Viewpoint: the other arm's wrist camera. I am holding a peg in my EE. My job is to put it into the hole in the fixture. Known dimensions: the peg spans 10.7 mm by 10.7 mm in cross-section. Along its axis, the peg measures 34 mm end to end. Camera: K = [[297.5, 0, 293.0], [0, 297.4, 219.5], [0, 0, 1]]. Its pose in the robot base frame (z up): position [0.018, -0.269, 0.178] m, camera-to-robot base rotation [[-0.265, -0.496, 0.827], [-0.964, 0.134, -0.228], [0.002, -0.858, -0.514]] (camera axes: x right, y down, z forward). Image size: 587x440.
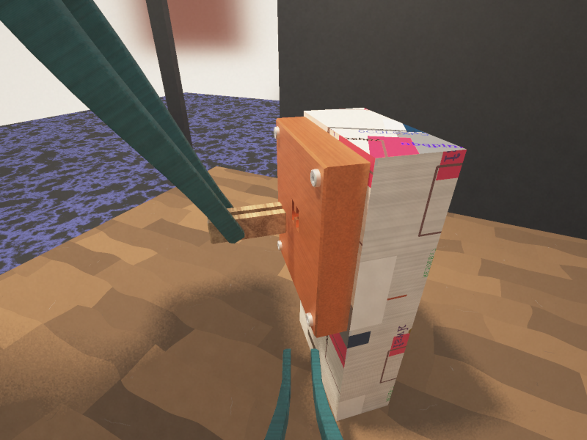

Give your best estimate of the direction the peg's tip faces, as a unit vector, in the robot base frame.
[0.00, -1.00, 0.00]

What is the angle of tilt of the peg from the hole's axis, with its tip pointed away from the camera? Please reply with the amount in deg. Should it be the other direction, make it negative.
+0.2

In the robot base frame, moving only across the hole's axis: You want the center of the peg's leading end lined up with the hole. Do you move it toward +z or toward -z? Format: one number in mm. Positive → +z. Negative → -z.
+5.5

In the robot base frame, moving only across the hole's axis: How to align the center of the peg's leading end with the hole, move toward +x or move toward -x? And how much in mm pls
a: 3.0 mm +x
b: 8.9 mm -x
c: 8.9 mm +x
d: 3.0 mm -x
b

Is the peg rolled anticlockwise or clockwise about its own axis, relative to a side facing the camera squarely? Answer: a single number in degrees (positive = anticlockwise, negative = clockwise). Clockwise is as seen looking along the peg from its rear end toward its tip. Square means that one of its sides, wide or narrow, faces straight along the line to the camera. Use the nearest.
-31.1

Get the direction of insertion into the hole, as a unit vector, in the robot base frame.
[0.00, -1.00, 0.00]

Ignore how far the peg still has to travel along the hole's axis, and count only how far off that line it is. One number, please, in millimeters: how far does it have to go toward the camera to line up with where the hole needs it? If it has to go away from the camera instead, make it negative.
+10.4 mm

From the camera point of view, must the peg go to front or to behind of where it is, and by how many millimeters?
To front, 10.4 mm

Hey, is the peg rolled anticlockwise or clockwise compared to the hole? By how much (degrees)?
0.0°
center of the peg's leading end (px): (283, 217)
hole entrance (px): (295, 215)
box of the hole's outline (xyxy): [291, 199, 298, 231]
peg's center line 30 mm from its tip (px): (217, 226)
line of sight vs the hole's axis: 76.4°
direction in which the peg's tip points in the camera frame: [0.96, -0.14, 0.23]
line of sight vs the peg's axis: 78.4°
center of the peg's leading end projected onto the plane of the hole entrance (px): (289, 216)
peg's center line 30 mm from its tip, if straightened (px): (217, 226)
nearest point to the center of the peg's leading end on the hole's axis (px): (288, 216)
